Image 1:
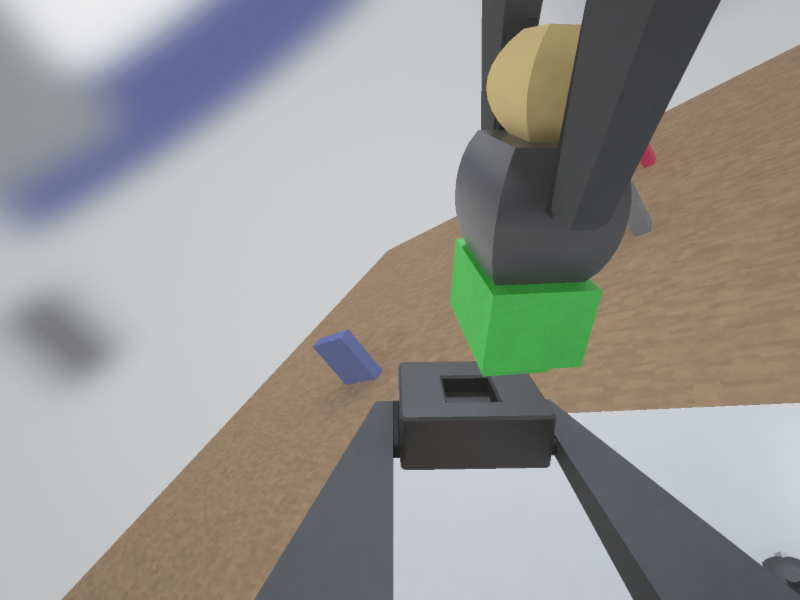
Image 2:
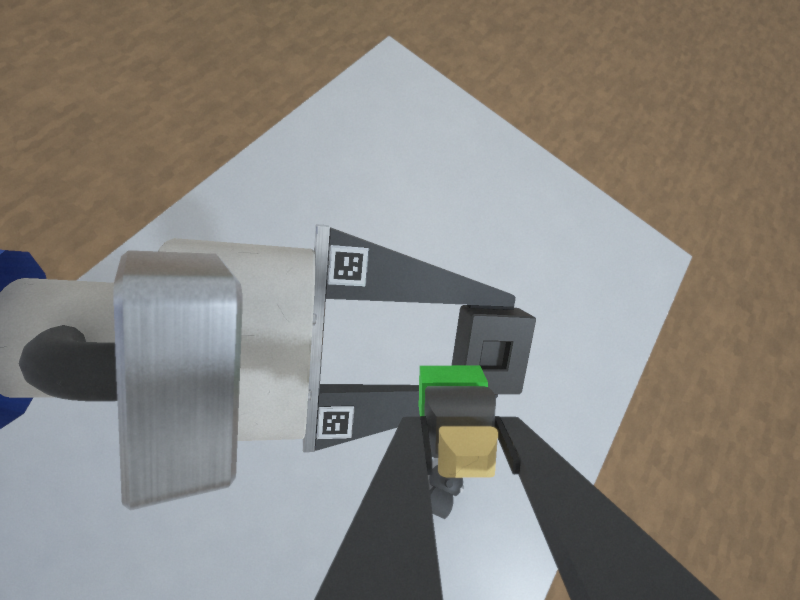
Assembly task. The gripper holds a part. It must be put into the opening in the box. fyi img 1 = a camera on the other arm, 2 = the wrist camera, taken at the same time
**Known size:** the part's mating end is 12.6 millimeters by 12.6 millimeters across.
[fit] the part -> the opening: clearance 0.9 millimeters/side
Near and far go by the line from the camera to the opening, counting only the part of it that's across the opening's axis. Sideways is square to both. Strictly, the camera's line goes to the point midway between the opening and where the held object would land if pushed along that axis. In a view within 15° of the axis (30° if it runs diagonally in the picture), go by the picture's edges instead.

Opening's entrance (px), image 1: (469, 387)
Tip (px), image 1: (503, 354)
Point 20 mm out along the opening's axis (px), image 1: (472, 324)
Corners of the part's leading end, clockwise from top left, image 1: (466, 338), (521, 335), (545, 372), (483, 376)
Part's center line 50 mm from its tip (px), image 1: (554, 61)
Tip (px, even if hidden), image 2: (447, 379)
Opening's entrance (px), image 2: (495, 356)
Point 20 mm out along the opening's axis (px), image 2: (515, 373)
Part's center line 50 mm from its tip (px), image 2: (469, 457)
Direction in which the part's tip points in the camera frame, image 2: [-0.02, -0.26, 0.97]
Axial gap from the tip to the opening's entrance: 26.9 mm
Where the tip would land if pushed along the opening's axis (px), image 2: (428, 354)
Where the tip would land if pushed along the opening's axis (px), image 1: (495, 468)
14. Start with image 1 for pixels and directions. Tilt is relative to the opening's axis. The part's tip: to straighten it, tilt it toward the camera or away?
Toward, by 11°.
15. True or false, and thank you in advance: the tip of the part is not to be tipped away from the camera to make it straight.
True
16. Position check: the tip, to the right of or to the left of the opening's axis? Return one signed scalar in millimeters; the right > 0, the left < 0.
7.6
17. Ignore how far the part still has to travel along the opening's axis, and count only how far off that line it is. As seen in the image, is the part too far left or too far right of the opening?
Too far right
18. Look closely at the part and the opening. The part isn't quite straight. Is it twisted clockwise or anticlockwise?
anticlockwise
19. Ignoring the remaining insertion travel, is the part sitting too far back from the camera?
No.
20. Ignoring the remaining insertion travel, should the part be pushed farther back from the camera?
Yes.
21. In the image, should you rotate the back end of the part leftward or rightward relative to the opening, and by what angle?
Leftward, 4°
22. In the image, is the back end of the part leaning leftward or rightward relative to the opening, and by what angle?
Rightward, 4°
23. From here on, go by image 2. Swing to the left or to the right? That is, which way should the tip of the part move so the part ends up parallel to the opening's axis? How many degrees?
Left, 9°
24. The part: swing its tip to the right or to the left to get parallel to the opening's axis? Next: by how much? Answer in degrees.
Left, 9°
